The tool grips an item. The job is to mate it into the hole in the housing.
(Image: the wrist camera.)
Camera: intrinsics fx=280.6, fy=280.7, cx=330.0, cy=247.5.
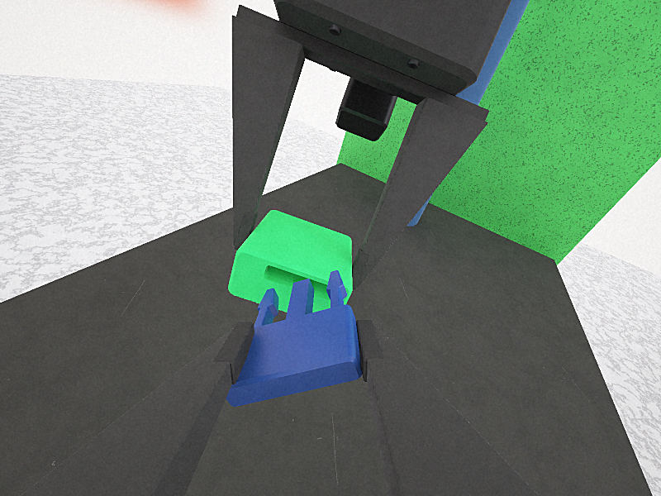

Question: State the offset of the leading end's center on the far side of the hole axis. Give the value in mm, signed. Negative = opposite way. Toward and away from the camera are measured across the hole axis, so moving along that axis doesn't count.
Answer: -5.9

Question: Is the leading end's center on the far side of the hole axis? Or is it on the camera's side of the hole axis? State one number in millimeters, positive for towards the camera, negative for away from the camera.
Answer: 5.9

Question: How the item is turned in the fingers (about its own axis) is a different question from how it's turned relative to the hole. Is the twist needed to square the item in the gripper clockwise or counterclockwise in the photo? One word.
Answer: clockwise

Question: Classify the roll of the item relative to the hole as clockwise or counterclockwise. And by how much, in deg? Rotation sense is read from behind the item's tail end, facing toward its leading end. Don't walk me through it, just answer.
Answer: counterclockwise, 38°

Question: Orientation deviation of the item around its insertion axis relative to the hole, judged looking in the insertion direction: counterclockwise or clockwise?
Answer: counterclockwise
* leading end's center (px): (304, 285)
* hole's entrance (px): (303, 284)
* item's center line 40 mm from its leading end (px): (293, 359)
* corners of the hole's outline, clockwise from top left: (266, 264), (344, 290), (338, 303), (262, 278)
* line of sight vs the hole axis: 34°
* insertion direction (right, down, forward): [0.06, -0.43, 0.90]
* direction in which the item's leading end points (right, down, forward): [0.00, -0.44, 0.90]
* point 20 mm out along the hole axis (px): (296, 310)
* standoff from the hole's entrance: 9.8 mm
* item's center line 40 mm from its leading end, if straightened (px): (285, 357)
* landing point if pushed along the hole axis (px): (307, 274)
